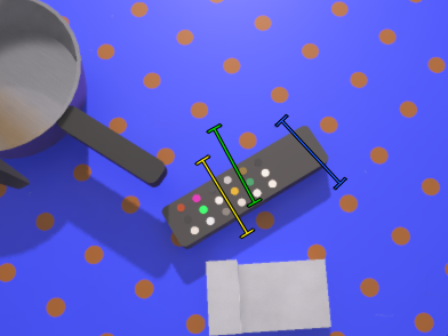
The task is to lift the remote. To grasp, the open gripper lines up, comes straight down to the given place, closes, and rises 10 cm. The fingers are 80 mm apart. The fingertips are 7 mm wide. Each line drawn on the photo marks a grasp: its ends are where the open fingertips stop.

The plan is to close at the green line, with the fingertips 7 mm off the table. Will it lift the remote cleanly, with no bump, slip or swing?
No
